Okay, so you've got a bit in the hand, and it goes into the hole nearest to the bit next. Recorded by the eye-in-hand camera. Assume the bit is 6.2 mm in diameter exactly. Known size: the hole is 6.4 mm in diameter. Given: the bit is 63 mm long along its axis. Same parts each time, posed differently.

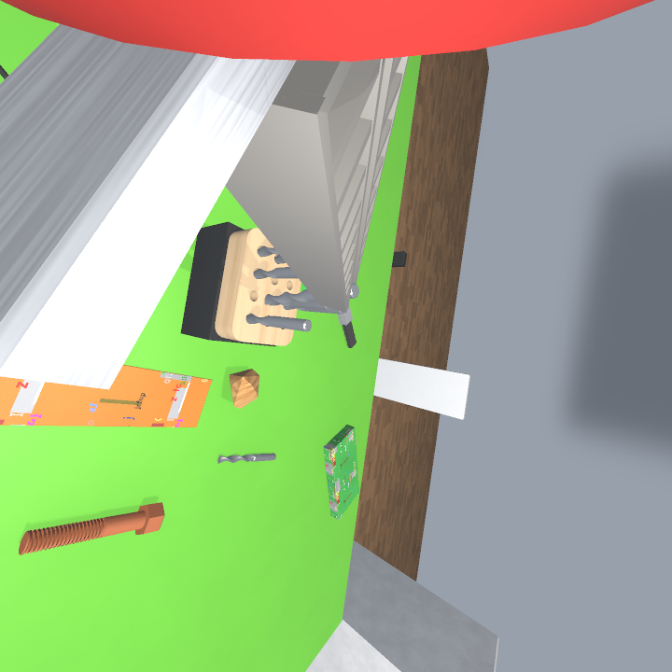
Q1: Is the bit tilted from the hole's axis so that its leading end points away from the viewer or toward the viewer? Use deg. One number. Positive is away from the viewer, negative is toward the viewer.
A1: 5.5
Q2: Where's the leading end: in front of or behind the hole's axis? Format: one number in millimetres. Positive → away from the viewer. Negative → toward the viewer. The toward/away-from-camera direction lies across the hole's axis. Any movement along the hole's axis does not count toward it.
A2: -3.0
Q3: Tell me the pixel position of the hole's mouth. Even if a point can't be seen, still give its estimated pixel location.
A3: [254, 296]
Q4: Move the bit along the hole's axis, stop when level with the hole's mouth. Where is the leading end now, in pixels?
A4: [249, 298]

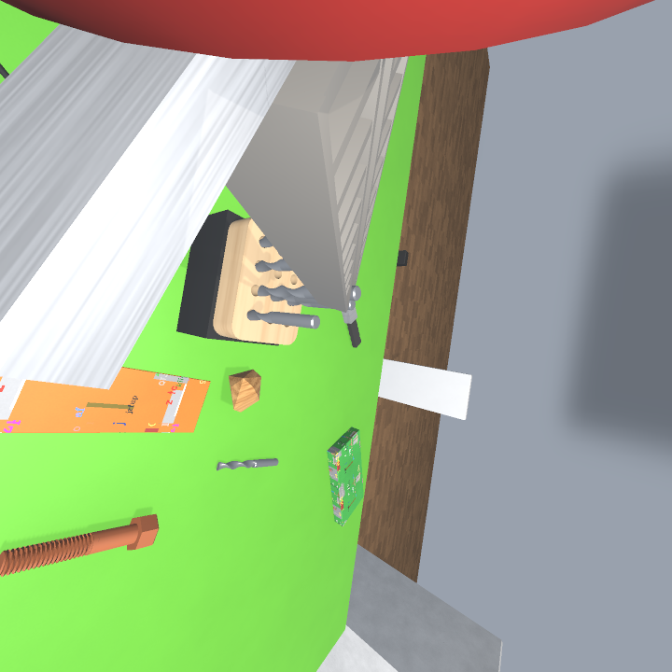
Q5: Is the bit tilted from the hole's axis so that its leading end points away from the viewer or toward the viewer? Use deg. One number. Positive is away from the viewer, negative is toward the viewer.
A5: 0.0
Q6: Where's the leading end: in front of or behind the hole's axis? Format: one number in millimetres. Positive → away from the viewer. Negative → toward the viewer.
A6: 0.0
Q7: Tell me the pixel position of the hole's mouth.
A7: [255, 290]
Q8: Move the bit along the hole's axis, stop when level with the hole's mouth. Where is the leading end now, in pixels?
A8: [255, 290]

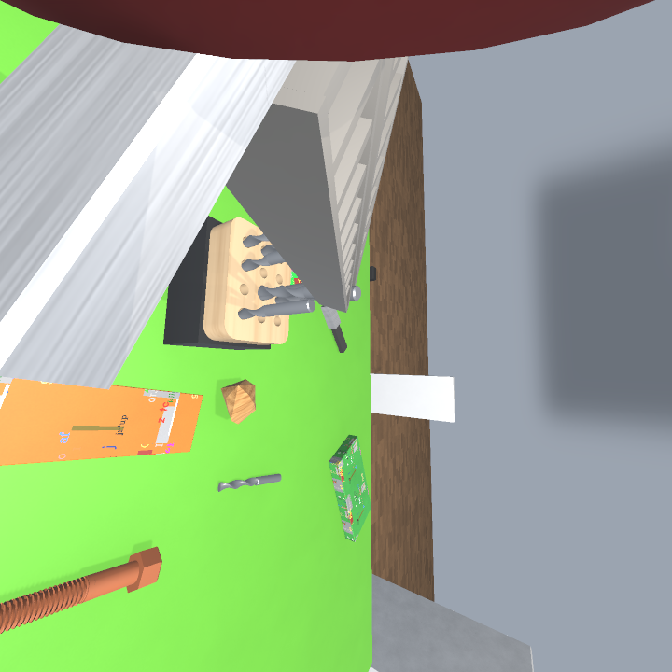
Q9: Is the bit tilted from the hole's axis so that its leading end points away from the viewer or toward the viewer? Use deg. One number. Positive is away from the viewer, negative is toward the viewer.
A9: 6.9
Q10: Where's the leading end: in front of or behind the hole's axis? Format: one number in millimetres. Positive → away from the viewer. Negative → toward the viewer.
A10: 2.3
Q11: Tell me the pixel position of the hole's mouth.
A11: [244, 289]
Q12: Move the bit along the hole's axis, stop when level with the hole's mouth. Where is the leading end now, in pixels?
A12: [248, 292]

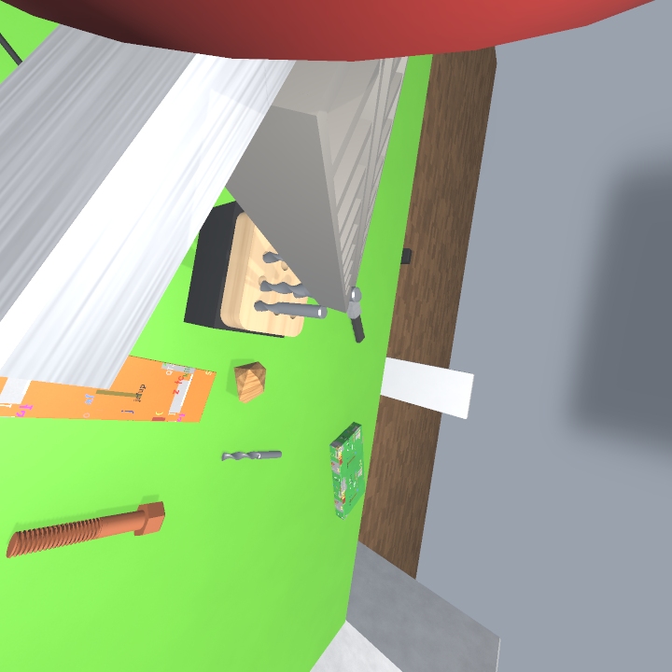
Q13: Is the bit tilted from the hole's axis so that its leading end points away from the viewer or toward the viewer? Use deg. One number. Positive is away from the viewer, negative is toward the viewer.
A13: 1.5
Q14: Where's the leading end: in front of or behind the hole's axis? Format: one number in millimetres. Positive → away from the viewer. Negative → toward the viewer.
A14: -2.0
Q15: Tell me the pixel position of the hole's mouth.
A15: [262, 281]
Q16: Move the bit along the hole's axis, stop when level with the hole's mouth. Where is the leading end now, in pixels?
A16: [260, 285]

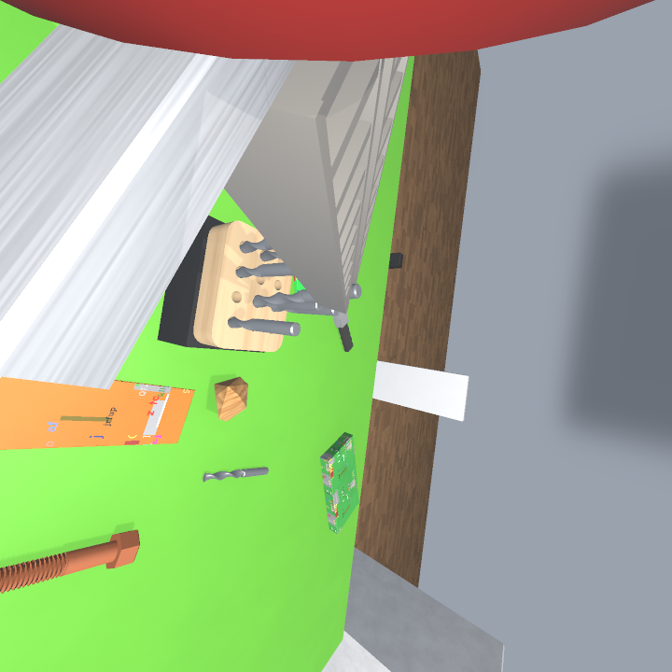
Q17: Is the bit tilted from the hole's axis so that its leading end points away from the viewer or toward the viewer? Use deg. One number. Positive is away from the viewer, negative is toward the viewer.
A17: -3.0
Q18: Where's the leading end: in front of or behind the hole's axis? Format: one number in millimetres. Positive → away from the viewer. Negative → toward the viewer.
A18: 5.7
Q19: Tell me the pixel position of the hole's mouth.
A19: [236, 297]
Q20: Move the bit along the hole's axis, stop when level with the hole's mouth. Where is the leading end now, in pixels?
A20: [245, 300]

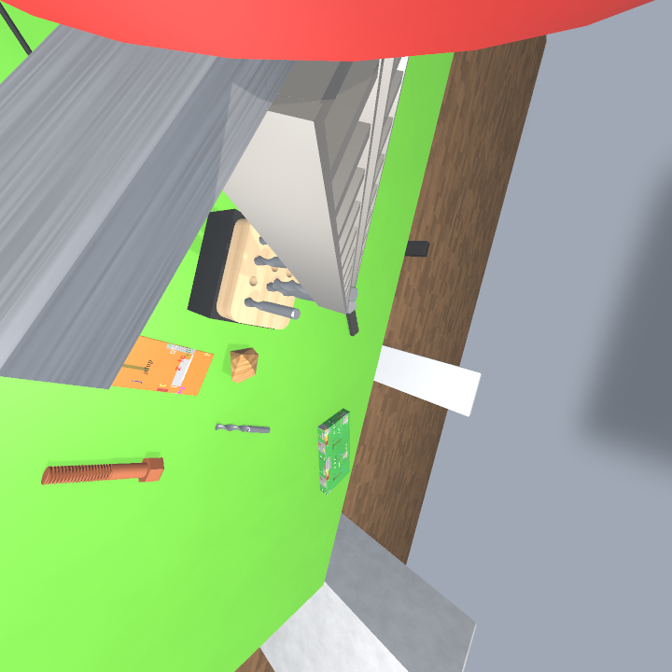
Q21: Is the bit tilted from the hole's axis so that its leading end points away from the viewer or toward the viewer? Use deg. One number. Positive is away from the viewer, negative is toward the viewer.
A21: 7.6
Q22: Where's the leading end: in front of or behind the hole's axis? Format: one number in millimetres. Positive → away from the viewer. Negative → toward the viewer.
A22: -4.0
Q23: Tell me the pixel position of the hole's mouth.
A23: [253, 281]
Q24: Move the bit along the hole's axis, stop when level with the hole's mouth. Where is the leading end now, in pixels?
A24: [248, 278]

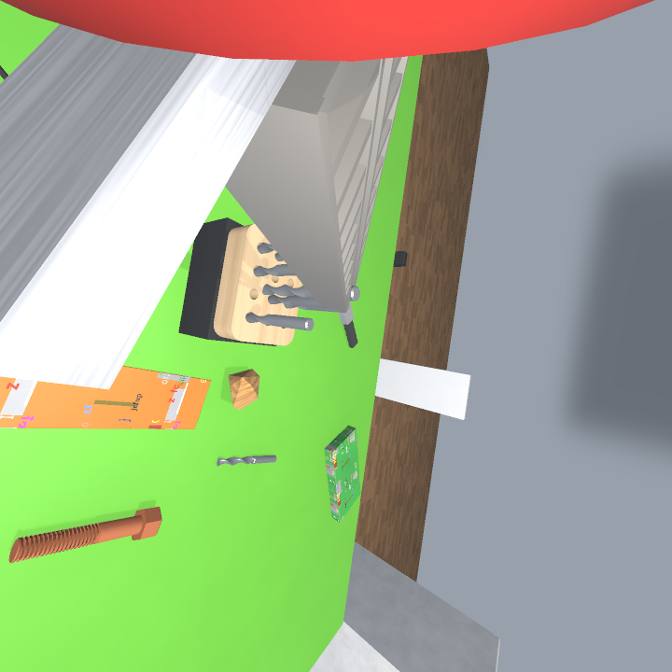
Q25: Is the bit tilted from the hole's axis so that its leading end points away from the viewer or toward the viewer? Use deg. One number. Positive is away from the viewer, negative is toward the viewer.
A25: 3.8
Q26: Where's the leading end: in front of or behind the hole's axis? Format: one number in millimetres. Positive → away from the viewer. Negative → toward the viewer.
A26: -1.2
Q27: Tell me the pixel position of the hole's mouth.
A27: [253, 294]
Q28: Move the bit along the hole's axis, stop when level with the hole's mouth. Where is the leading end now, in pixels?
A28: [252, 289]

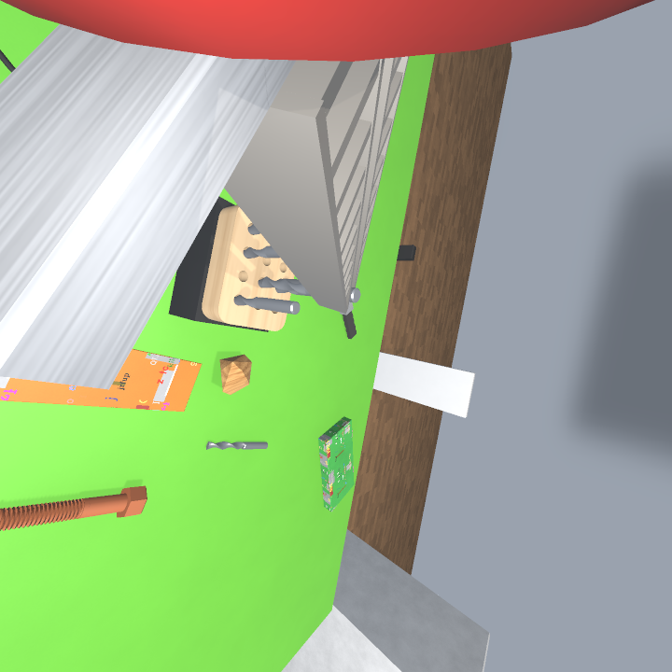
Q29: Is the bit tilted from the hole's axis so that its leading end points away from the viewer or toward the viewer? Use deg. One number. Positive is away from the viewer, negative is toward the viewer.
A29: 1.8
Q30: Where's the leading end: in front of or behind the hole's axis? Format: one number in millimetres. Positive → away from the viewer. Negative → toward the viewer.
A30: 3.8
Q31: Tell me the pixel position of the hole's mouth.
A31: [243, 276]
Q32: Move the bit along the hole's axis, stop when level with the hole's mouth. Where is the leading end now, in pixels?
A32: [249, 280]
